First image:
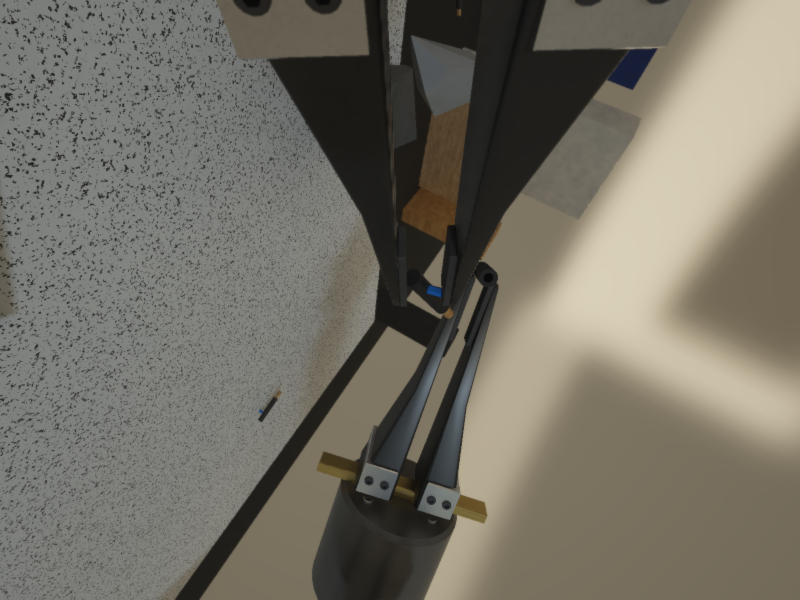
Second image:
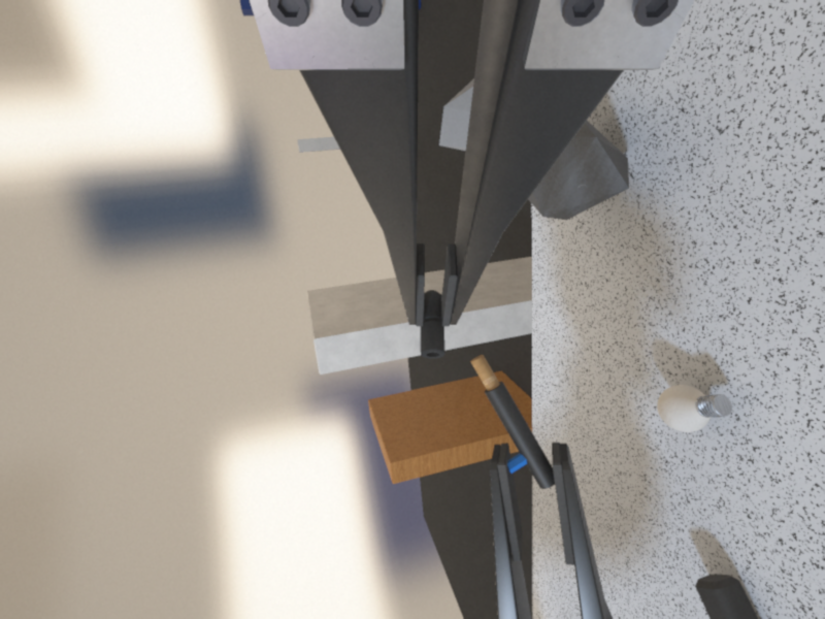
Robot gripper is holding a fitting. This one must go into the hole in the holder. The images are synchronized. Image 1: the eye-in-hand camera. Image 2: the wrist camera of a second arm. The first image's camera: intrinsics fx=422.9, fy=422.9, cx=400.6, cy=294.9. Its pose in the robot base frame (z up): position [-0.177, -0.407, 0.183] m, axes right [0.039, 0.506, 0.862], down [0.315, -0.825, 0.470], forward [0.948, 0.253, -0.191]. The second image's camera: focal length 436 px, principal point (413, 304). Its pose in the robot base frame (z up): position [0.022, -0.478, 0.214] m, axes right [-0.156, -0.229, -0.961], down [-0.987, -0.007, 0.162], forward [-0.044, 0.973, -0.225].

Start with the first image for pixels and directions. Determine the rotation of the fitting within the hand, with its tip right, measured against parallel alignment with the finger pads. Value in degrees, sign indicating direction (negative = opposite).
+22.3
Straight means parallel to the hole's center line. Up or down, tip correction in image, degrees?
Up 30.7°
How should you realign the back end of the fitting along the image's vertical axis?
Tilt it down
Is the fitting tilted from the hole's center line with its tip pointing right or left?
right
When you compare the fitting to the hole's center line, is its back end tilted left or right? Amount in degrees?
21.3° left
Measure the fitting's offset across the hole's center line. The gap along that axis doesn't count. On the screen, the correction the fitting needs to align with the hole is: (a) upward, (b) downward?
(a) upward
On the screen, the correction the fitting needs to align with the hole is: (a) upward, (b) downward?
(a) upward
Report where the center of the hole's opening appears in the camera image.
(488, 277)
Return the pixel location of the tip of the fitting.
(449, 313)
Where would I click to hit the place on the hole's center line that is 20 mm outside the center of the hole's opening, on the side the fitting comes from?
(496, 286)
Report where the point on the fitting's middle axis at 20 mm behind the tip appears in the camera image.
(433, 298)
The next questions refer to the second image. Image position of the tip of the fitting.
(476, 358)
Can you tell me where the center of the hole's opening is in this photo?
(432, 354)
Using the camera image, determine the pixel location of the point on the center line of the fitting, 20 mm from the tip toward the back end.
(511, 417)
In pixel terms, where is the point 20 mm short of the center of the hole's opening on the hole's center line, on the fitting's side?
(433, 413)
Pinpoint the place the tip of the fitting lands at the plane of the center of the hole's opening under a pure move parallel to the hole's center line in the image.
(475, 333)
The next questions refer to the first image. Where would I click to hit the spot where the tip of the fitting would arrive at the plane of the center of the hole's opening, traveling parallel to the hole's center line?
(447, 309)
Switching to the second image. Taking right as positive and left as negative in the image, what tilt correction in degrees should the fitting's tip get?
27.7°
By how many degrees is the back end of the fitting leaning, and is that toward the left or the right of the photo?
27.7°, toward the right.
